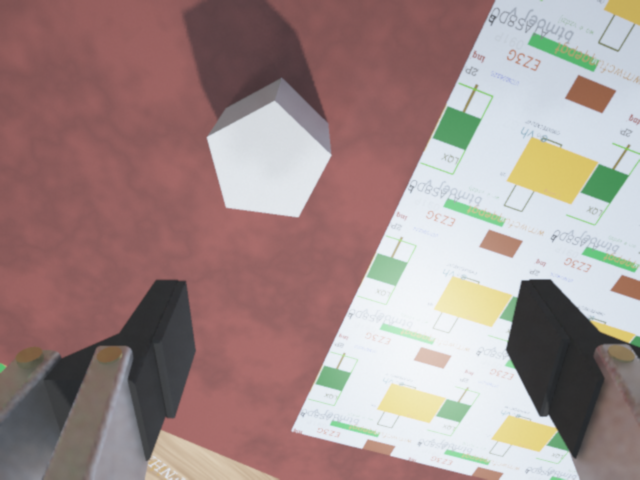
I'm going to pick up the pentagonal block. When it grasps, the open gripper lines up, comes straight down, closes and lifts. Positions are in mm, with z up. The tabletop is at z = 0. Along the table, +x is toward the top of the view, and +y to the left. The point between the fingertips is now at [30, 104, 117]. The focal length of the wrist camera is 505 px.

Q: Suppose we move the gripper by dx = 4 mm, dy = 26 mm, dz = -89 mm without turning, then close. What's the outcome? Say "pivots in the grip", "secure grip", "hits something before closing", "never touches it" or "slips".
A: secure grip

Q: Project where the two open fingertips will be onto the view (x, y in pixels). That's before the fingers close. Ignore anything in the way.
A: [173, 179] and [375, 179]
